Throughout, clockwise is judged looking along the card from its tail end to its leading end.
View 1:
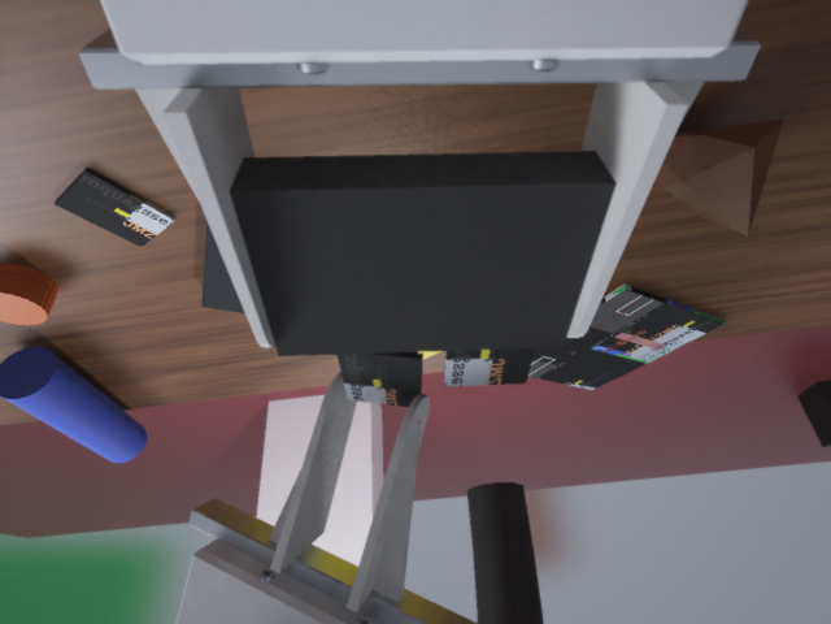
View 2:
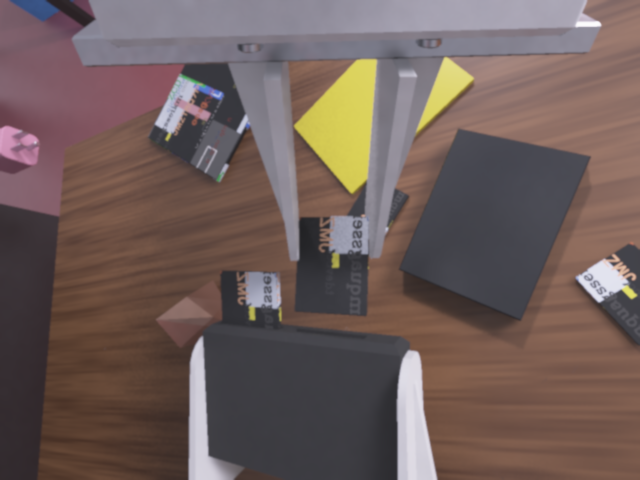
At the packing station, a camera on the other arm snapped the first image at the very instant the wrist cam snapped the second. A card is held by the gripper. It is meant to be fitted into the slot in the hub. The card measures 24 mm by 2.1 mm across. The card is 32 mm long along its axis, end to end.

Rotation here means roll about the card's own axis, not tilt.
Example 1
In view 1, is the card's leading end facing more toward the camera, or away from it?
Toward

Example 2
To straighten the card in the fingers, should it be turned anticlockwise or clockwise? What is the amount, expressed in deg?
Anticlockwise, 16°
